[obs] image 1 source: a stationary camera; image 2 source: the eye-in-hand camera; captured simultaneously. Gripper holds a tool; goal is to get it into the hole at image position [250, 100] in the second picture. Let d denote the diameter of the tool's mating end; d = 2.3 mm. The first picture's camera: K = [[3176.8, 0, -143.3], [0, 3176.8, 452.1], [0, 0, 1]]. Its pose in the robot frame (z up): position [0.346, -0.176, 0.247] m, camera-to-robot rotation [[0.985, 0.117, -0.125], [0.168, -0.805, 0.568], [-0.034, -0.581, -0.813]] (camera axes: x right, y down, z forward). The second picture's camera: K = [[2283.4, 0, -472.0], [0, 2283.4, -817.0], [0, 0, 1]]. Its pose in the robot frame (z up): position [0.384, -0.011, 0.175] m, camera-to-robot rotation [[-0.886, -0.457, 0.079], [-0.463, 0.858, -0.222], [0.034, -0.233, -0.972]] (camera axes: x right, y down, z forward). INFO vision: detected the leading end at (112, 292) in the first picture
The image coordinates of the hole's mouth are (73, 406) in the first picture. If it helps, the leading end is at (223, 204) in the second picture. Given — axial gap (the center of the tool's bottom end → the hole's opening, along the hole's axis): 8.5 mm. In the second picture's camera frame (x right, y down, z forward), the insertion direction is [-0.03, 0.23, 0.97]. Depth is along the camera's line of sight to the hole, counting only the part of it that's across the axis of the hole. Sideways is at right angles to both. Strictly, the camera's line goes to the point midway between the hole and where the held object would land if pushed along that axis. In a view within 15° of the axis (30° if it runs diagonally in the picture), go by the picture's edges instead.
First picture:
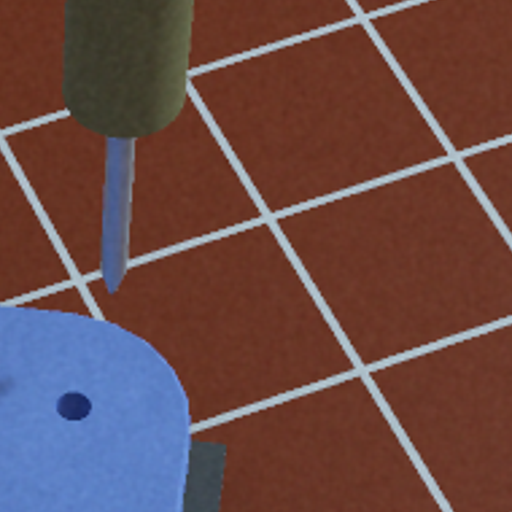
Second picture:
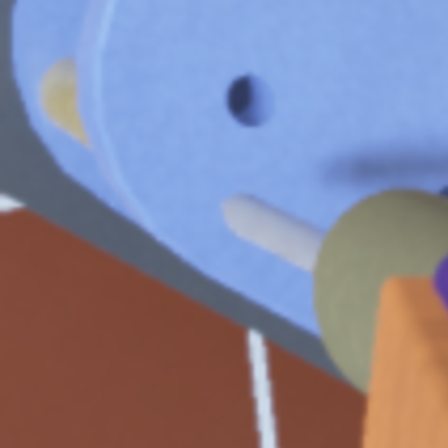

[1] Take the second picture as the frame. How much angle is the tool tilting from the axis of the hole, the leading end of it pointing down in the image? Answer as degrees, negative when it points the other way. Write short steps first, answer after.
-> Leading end at (223, 204)
20 mm back along its center line: (360, 272)
If it were straight, that would be at (358, 286)
The difference has a component of 13.6 px up in the image
At about 21.16 px/mm, that's 13.6 / 21.16 = 0.6 mm
Its back end leans asin(0.6 / 20) = 2° that way, so its leading end points down in the image
=> 2

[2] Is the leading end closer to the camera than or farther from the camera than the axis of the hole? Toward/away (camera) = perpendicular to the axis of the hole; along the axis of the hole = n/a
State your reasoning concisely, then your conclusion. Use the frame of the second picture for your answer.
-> The second picture: leading end at (223, 204), hole at (250, 100)
The first picture: leading end at (112, 292), hole at (73, 406)
Let g be the gap along the axis, d the offset away from the second picture's camera, and s the offset downward in the second picture
s ≈ 6.0 mm
In the second picture it looks 0.4 mm out along the axis: 0.34 g + 0.94 d - 0.05 s = 0.4
In the first picture it looks 9.7 mm out along the axis: 0.59 g + 0.08 d + 0.8 s = 9.7
Solving: g = 8.6 mm, d = -2.4 mm
=> Closer
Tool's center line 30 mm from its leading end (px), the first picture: (125, 60)
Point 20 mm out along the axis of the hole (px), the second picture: (379, 160)
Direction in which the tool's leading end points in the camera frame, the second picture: [-0.04, 0.26, 0.96]
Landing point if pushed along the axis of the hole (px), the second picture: (177, 176)
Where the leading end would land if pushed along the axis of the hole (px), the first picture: (108, 353)
